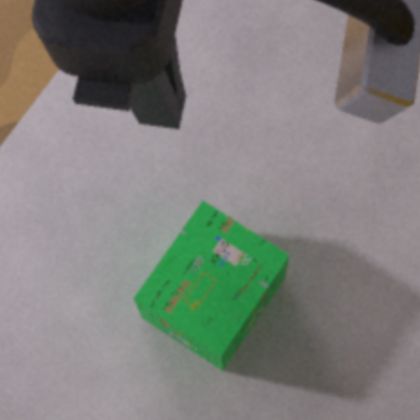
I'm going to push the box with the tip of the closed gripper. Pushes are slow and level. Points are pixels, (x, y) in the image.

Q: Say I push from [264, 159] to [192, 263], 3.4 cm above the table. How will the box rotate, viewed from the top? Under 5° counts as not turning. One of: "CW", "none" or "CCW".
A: CCW
